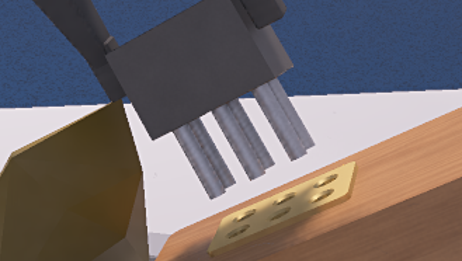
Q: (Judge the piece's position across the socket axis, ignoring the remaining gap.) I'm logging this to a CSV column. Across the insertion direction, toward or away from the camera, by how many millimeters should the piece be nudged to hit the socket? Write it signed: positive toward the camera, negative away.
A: 4.3
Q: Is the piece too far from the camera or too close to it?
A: Too far from the camera, by 4.3 mm.
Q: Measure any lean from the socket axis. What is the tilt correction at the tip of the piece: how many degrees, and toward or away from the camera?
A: 8° away from the camera
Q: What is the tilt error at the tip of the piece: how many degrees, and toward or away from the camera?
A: 8° toward the camera
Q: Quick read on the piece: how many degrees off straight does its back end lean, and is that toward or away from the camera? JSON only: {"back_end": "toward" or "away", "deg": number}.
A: {"back_end": "away", "deg": 8}
